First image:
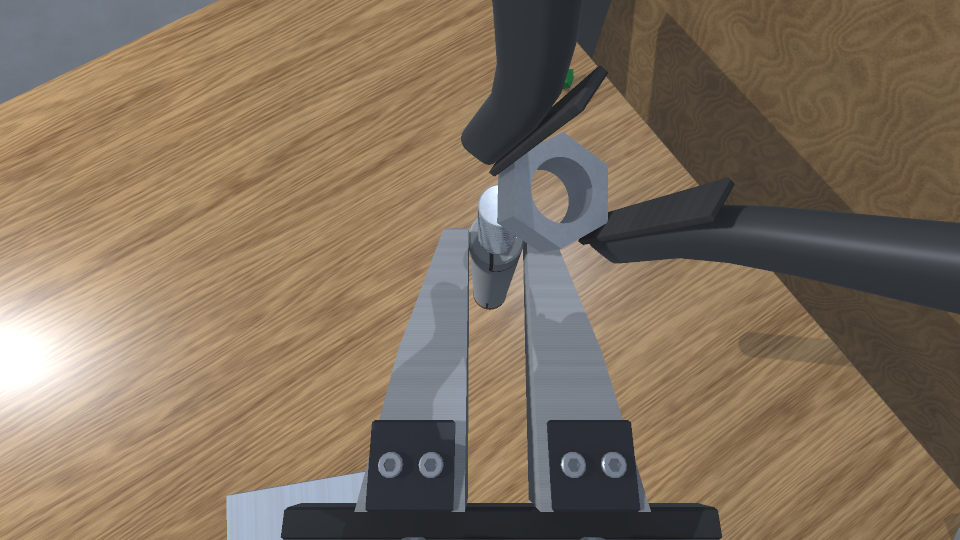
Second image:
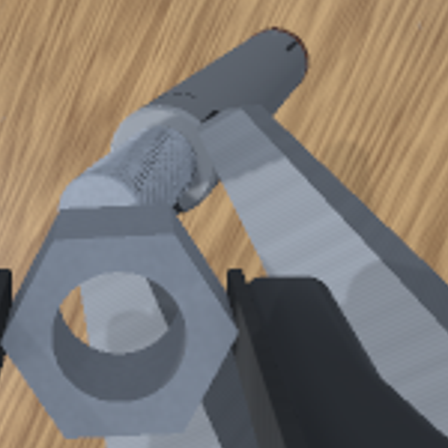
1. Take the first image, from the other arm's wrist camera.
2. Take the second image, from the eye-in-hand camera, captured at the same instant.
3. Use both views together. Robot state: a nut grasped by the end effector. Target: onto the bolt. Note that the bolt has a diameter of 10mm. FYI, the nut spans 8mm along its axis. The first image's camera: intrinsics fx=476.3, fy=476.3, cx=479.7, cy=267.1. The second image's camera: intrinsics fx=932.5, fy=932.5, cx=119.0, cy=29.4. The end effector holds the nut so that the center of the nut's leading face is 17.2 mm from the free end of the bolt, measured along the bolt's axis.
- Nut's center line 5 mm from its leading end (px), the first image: (553, 194)
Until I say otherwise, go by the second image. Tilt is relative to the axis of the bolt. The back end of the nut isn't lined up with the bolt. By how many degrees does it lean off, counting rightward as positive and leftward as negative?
+18°
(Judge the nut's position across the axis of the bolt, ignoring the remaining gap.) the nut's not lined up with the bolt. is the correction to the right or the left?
to the left
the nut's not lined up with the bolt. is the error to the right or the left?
to the right
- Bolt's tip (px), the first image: (500, 205)
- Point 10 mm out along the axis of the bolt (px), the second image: (64, 248)
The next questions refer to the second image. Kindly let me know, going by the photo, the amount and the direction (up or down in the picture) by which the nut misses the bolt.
Down, 1 mm
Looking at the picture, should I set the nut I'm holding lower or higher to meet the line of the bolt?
higher
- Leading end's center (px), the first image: (541, 199)
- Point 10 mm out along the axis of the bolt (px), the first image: (503, 187)
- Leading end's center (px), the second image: (119, 295)
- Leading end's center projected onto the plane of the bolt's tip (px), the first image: (530, 228)
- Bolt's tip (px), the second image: (99, 217)
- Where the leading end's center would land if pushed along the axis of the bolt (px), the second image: (171, 232)
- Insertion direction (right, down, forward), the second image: [0.31, -0.11, 0.94]
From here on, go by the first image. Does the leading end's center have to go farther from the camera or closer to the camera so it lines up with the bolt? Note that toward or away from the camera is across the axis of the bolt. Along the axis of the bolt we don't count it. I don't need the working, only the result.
Farther
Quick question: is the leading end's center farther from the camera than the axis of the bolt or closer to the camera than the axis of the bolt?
Closer
